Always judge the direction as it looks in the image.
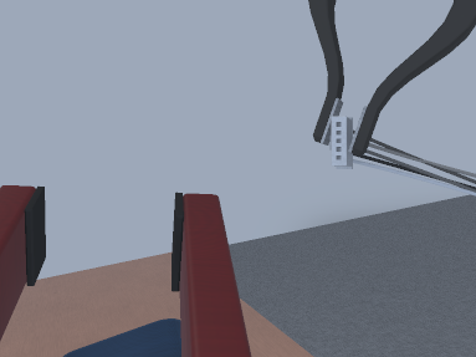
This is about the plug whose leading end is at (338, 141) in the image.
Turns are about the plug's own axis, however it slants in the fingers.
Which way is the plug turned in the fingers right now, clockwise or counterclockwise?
Counterclockwise

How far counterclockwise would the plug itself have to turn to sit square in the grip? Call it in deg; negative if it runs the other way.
-19

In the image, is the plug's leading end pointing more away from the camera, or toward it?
Toward
